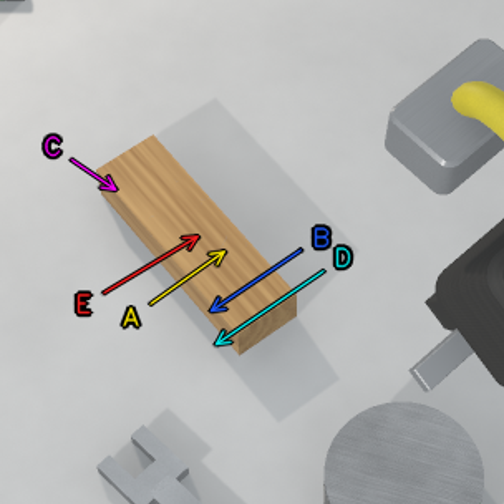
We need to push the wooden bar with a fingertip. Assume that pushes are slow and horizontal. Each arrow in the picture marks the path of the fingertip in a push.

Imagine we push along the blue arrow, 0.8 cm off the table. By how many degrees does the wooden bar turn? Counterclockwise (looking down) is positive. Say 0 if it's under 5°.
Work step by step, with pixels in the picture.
The push goes from (300, 250) to (211, 310).
In the picture, it goes mostly left.
The center of mass is at (195, 242). Projected to the push's height, it's at (195, 247).
The push's line passes below the center of mass.
Pushing left, below the center of mass, turns it clockwise.
Answer: -32
